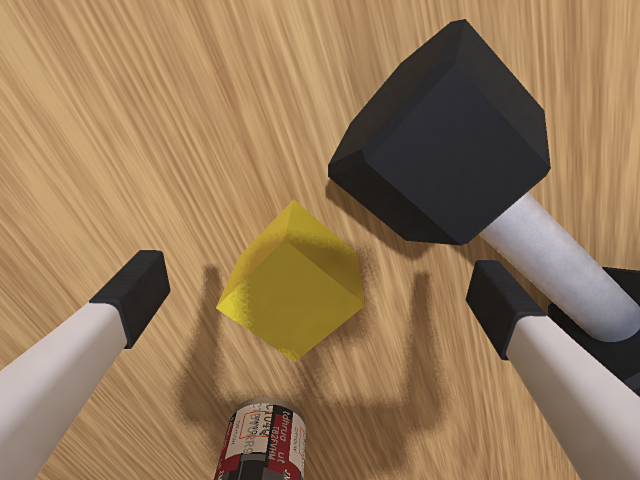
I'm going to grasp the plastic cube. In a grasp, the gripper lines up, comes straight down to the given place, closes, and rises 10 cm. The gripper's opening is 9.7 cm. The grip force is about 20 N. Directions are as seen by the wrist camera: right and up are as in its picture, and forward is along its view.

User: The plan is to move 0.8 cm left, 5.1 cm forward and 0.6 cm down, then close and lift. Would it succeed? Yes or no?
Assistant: Yes
